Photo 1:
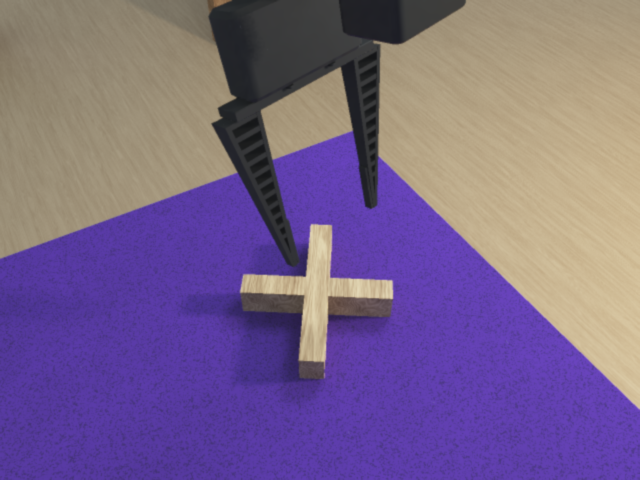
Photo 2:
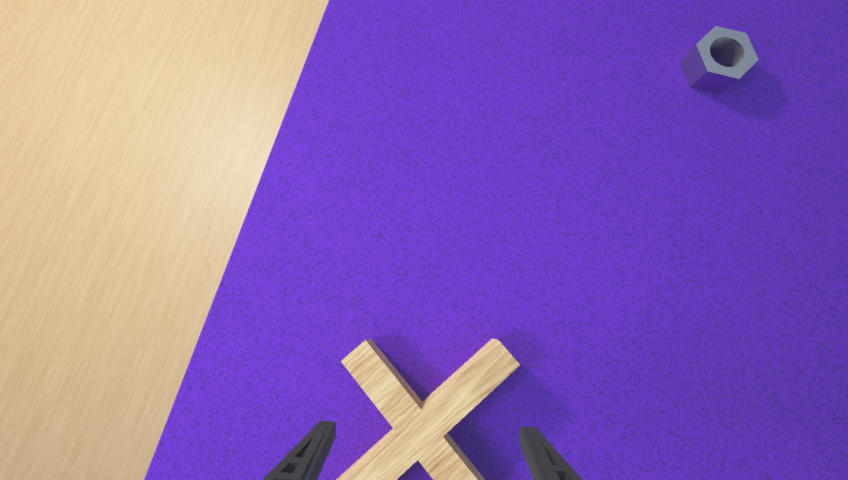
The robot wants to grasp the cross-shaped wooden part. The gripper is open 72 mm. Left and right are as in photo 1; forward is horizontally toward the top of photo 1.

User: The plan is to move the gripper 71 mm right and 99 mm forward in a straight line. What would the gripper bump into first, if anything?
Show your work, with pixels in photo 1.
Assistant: Path of the gripper's tip: [334, 233] to [419, 146]
Height above the table: 108 mm to 108 mm
Nothing is in the way.
Answer: Nothing
